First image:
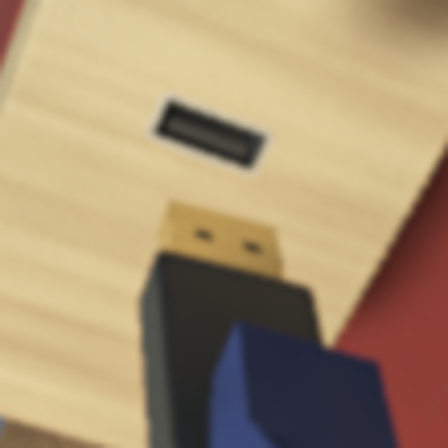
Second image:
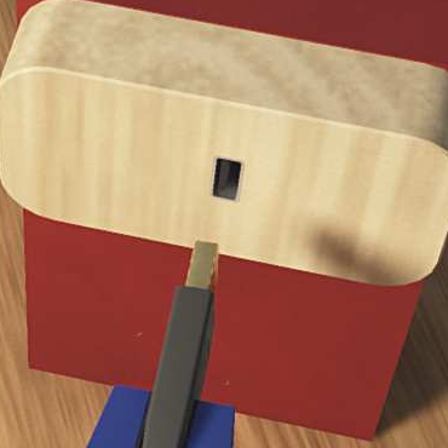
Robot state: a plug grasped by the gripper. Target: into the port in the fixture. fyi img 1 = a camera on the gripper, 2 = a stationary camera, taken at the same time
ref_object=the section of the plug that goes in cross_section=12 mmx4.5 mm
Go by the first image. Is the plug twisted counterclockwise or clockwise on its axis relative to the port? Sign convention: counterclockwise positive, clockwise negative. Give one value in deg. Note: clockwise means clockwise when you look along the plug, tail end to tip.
4
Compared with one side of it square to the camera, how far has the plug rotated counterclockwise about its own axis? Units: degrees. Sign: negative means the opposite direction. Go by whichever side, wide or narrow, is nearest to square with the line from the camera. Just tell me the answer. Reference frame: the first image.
-26
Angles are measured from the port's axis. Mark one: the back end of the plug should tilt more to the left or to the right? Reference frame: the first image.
left
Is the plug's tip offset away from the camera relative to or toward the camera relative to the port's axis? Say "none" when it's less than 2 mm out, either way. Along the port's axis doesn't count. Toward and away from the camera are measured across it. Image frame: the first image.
none
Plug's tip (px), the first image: (216, 229)
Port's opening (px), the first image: (210, 135)
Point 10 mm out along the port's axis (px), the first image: (212, 179)
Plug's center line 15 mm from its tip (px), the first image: (228, 311)
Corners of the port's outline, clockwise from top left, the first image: (167, 97), (269, 135), (251, 171), (151, 134)
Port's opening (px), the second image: (226, 179)
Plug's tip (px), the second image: (207, 258)
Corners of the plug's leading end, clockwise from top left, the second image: (195, 239), (218, 242), (218, 276), (196, 273)
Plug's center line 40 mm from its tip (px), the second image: (168, 437)
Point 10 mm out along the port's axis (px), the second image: (217, 217)
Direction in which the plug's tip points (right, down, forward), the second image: [0.22, -0.83, 0.51]
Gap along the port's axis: 20 mm
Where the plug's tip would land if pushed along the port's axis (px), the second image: (226, 180)
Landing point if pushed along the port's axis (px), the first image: (212, 136)
